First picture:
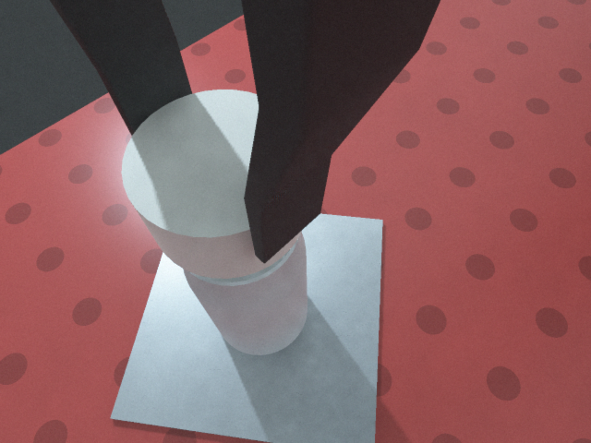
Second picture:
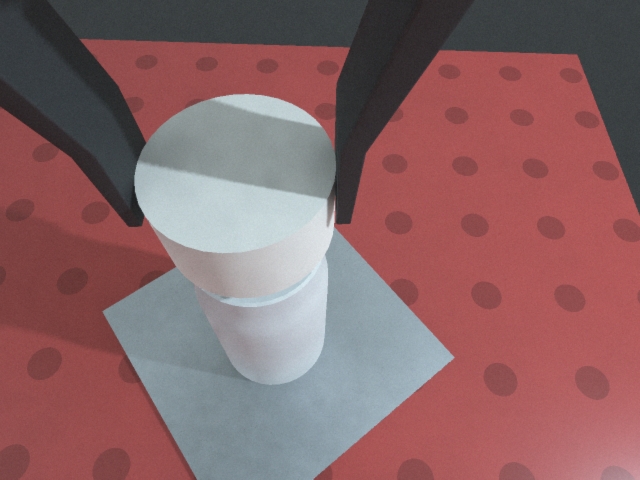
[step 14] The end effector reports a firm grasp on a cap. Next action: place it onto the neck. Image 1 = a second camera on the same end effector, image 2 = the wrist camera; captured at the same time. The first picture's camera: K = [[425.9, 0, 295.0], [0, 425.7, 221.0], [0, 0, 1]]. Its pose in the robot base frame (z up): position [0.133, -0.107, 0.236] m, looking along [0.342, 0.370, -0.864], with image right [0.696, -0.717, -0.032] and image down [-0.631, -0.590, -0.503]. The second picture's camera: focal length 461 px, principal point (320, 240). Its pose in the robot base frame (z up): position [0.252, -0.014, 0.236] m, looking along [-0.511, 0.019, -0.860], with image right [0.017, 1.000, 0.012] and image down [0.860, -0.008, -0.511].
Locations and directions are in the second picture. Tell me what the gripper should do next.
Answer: It's lined up and straight, so guide it straight on.
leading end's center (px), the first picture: (229, 206)
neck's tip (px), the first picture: (235, 223)
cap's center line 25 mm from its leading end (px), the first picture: (217, 162)
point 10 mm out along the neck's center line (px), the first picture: (230, 209)
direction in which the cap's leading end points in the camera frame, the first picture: [0.01, 0.50, 0.87]
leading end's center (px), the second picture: (250, 220)
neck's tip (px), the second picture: (254, 240)
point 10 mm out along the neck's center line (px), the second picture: (251, 224)
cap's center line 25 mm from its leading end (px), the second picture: (237, 172)
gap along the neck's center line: 12 mm
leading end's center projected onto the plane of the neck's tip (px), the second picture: (254, 240)
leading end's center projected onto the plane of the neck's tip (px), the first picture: (235, 223)
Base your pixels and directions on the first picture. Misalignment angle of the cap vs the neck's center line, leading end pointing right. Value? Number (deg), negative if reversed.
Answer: -1.2
